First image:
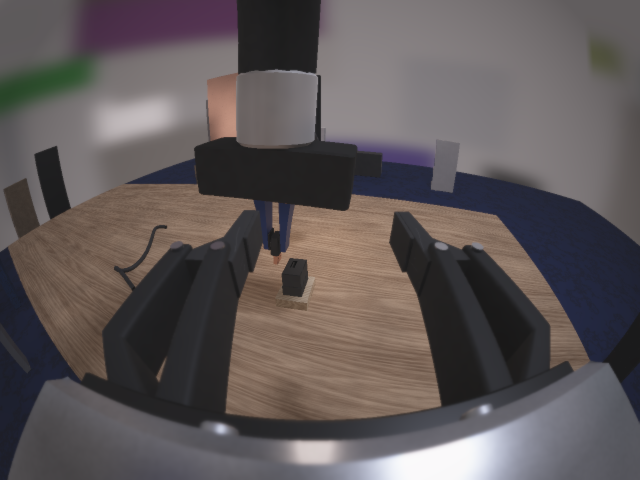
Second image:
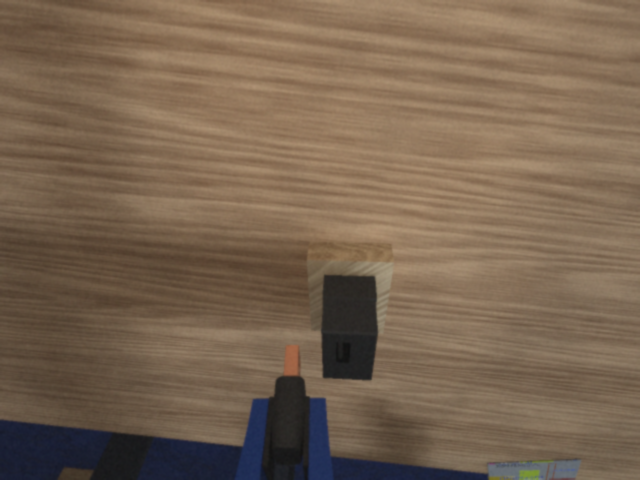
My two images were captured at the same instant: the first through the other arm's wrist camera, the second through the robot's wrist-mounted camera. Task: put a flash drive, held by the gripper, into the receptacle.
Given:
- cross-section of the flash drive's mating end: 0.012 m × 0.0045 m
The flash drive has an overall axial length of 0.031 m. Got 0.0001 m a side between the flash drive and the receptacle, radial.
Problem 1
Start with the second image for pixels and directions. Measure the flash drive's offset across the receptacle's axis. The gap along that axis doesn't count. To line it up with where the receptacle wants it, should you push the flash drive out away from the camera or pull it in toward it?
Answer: Pull in

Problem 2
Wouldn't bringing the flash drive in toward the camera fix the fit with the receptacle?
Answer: Yes

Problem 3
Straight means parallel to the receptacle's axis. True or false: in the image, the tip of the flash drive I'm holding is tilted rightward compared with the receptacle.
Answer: False

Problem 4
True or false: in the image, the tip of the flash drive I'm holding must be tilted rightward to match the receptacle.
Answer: True

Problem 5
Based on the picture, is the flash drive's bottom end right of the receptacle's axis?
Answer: no

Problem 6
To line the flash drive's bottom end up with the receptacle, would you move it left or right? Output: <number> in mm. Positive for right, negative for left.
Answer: +17

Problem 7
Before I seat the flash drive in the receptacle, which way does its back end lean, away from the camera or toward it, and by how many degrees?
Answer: Away from the camera, by 2 degrees.

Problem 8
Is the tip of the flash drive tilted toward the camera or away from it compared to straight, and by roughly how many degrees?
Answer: Toward the camera, 2°
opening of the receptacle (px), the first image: (293, 264)
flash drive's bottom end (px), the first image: (277, 261)
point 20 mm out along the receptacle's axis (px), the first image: (292, 246)
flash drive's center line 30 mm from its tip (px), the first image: (276, 235)
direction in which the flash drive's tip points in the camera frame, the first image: [-0.06, 0.85, 0.52]
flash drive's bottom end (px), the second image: (293, 354)
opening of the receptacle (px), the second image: (343, 352)
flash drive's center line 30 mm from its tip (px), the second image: (287, 451)
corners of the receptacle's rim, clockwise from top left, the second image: (336, 342), (350, 342), (349, 362), (336, 362)
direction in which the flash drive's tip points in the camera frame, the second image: [-0.01, -0.66, 0.75]
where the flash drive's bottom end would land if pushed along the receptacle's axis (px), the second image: (294, 350)
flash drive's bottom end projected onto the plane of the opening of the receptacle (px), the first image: (277, 262)
